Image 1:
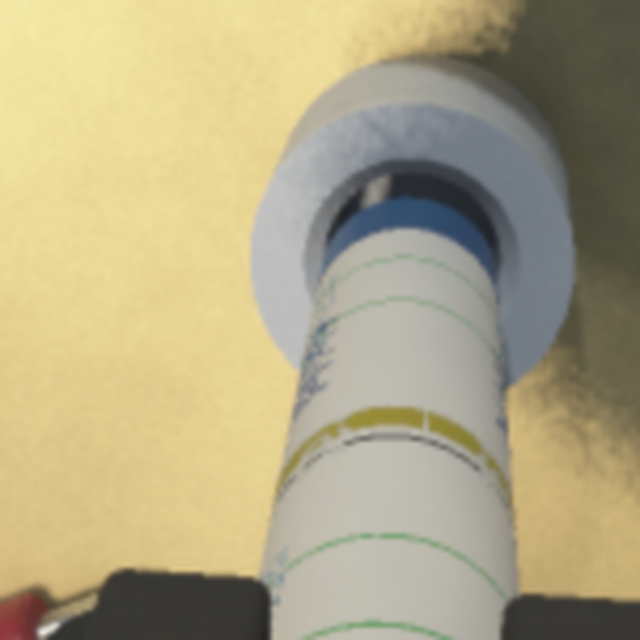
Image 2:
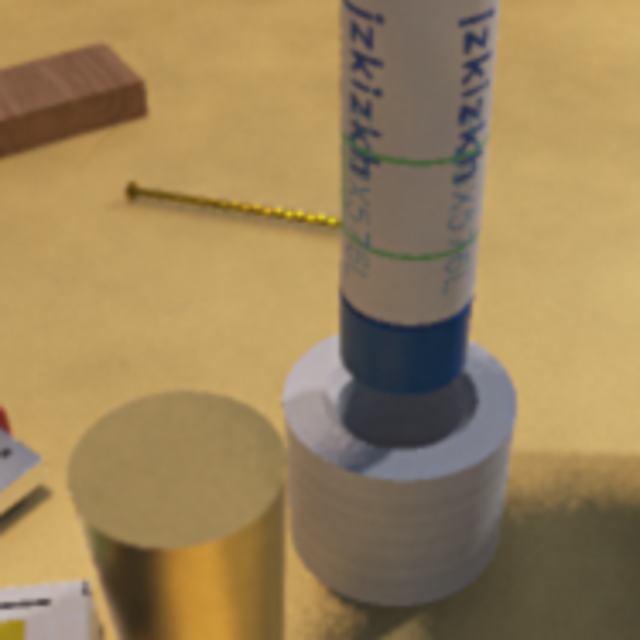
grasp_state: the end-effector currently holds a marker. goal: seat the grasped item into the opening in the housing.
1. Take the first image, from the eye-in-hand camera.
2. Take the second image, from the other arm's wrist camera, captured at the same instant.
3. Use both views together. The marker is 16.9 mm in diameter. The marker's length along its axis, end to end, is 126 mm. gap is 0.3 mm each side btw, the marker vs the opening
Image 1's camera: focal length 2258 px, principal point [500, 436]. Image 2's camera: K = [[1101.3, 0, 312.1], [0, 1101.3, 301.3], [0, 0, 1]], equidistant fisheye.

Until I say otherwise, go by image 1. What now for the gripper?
It's lined up and straight, so push it straight in.
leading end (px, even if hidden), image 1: [408, 282]
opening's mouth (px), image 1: [411, 264]
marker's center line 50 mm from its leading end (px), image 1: [396, 466]
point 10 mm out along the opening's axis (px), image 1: [407, 292]
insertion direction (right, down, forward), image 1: [0.01, -0.34, 0.94]
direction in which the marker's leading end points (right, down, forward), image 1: [-0.02, -0.34, 0.94]
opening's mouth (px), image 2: [400, 395]
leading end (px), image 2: [402, 357]
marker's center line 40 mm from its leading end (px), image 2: [416, 84]
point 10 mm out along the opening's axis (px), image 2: [402, 338]
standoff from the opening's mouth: 6.7 mm
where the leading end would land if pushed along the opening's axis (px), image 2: [401, 395]
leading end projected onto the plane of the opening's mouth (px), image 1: [411, 263]
